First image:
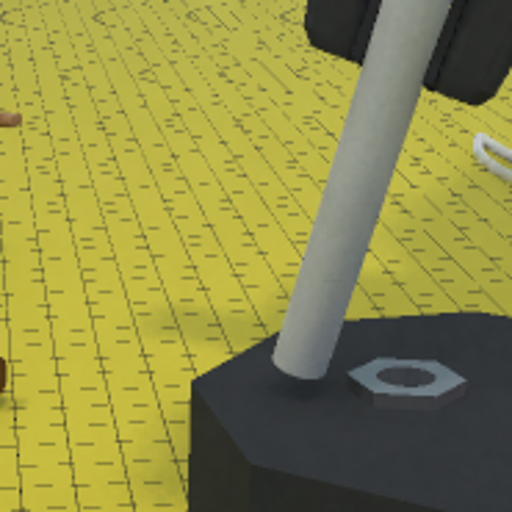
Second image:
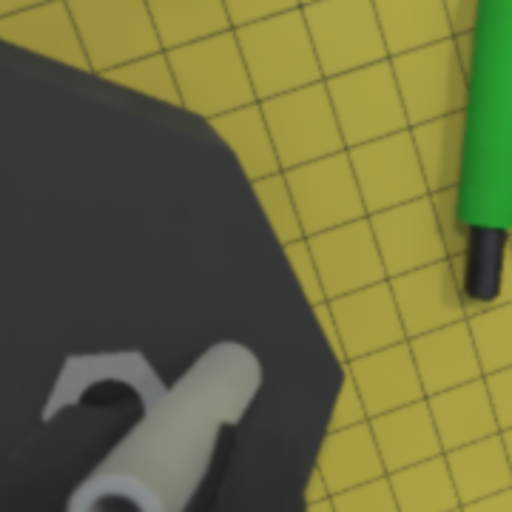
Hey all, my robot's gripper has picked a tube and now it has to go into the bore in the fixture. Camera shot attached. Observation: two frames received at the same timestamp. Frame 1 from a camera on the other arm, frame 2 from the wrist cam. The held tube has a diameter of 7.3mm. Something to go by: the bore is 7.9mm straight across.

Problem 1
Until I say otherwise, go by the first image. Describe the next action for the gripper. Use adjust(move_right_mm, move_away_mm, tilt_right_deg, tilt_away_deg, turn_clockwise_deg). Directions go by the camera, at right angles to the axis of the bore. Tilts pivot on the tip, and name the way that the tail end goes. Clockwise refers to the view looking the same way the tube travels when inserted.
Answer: adjust(14.2, 3.6, -13, 7, 0)
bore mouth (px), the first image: [406, 376]
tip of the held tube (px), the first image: [299, 364]
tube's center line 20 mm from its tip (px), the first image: [347, 215]
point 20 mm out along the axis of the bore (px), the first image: [424, 218]
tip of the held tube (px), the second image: [229, 373]
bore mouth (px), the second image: [111, 411]
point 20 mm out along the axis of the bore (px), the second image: [122, 465]
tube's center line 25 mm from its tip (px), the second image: [199, 413]
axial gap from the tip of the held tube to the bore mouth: 2 mm
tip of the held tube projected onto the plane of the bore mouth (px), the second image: [227, 368]
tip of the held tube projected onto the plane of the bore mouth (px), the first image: [298, 380]
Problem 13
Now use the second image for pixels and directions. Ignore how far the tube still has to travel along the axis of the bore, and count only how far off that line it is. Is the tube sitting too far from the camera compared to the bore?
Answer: No
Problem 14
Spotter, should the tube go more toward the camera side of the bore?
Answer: No
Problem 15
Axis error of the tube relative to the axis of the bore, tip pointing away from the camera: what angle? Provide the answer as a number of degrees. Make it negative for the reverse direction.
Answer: 10
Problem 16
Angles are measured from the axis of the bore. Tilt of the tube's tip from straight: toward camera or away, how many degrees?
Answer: Away, 10°
